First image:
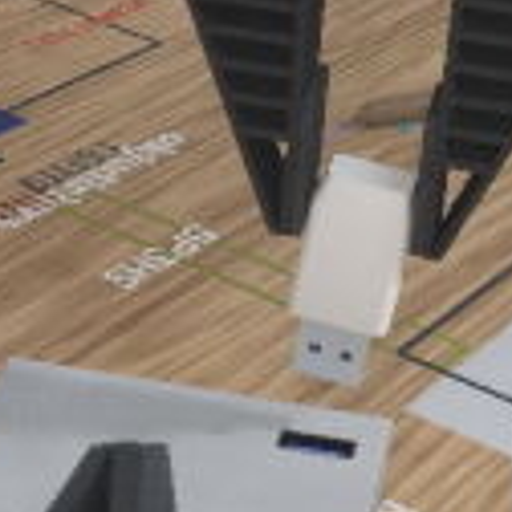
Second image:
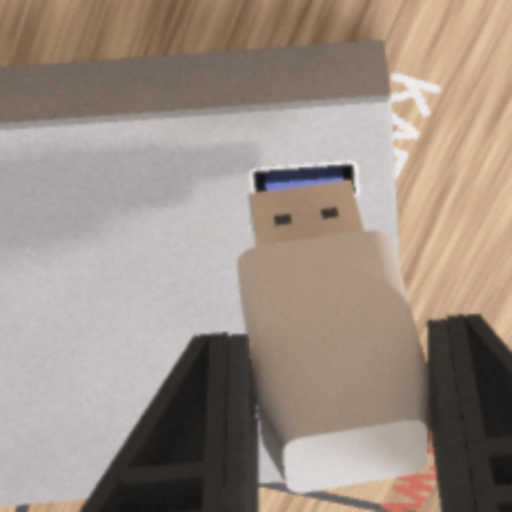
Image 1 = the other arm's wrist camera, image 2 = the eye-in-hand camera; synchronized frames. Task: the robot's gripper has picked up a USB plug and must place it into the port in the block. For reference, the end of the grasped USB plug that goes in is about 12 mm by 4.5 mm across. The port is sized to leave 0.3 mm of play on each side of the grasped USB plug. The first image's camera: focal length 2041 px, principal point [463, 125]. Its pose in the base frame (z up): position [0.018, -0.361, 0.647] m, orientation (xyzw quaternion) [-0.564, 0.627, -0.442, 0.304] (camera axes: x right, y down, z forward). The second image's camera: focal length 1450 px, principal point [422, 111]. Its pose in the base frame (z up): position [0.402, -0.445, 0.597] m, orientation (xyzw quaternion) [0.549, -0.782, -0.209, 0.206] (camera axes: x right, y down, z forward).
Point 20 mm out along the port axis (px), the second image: [309, 288]
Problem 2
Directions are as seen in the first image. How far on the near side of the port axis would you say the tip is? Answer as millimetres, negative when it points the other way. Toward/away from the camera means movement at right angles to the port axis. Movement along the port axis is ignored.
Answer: -5.5
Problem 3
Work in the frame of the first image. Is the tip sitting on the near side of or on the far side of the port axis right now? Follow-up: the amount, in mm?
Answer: Far side, 5.5 mm
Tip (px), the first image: [326, 372]
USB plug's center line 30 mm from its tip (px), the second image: [341, 387]
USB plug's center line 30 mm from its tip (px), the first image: [361, 222]
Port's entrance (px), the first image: [316, 444]
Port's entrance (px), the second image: [304, 183]
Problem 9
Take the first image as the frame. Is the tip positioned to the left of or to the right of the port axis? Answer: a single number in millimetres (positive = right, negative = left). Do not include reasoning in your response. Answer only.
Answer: 0.3
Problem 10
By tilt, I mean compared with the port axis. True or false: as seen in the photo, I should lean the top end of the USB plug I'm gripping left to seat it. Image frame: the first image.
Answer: True
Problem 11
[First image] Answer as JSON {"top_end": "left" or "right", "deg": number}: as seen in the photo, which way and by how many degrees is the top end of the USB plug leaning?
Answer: {"top_end": "right", "deg": 6.0}
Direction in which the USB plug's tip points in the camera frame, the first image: [-0.22, 0.86, 0.45]
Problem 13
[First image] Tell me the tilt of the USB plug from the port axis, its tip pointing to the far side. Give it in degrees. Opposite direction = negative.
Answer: 2.4
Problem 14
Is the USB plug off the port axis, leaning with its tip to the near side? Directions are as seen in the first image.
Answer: No
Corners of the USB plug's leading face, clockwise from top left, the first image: [294, 356], [363, 374], [358, 388], [289, 370]
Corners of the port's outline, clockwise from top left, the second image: [252, 170], [354, 162], [356, 195], [256, 203]
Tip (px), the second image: [300, 200]
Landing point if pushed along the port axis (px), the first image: [320, 426]
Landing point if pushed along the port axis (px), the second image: [298, 146]
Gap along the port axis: 10.8 mm
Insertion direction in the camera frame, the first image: [-0.12, 0.90, 0.42]
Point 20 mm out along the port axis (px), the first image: [327, 342]
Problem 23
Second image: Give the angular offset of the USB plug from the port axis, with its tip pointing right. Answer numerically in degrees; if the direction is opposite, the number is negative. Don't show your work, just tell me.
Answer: -6.3
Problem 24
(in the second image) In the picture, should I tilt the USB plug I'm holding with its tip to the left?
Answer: No
